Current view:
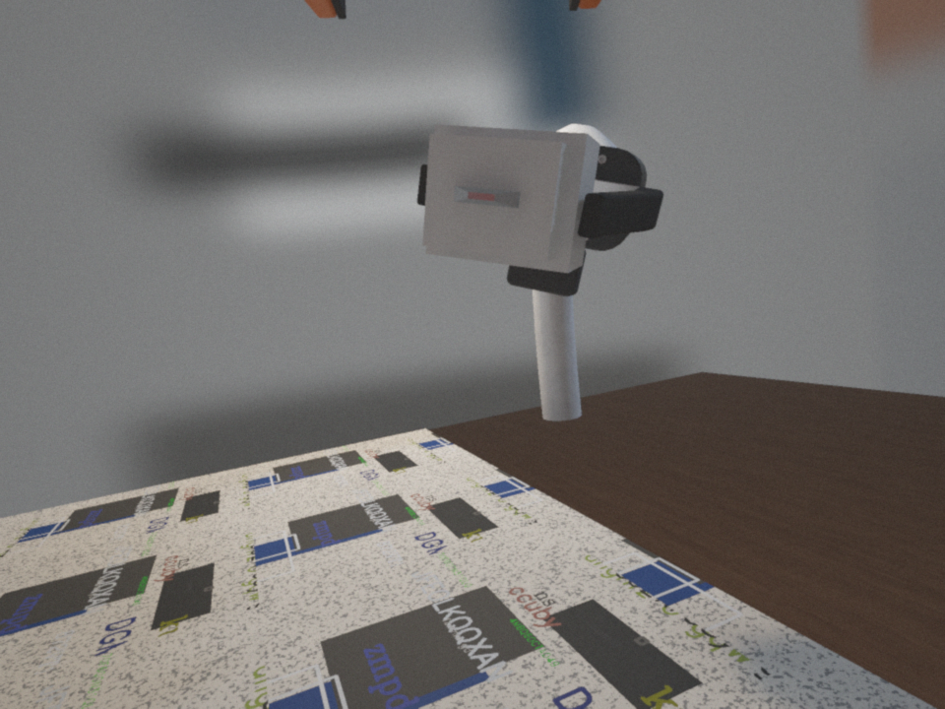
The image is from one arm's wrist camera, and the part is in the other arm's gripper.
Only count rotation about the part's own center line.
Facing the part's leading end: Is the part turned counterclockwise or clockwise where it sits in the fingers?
counterclockwise
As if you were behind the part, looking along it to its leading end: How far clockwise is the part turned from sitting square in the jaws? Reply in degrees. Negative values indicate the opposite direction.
5
